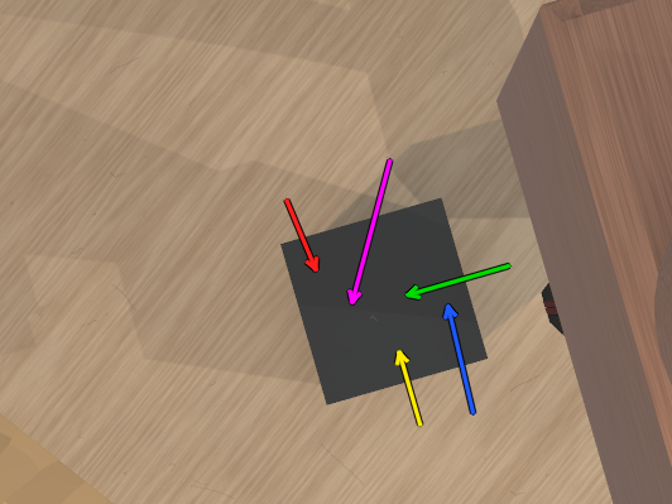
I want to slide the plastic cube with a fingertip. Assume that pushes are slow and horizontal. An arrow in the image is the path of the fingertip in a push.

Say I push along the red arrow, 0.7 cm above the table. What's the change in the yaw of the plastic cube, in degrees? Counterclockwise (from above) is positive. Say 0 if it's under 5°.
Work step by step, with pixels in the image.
The push goes from [286, 200] to [315, 269].
In the image, it goes mostly down.
The center of mass is at [385, 301].
The push's line passes left of the center of mass.
Pushing down, left of the center of mass, turns it counterclockwise.
Answer: 16
